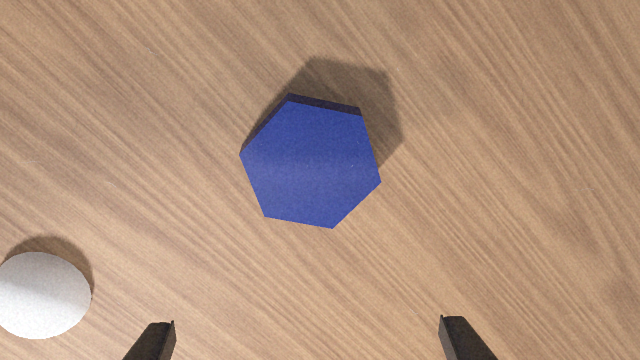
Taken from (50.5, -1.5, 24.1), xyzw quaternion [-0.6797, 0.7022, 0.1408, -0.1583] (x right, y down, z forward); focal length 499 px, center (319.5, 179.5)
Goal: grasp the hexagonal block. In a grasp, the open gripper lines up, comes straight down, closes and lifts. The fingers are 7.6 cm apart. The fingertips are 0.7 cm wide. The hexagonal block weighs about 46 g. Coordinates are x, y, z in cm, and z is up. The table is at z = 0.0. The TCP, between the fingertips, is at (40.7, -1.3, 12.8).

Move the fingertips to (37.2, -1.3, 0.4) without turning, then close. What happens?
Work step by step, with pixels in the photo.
Open fingertips: (239, 223) and (379, 220)
Their height above the table: 0.4 cm
Way in: clear.
The fingers overlap it by 1.1 cm from their tips.
They only catch its edge, so the first finger pushes it aside.
Answer: A finger catches its edge, and pushes it aside.
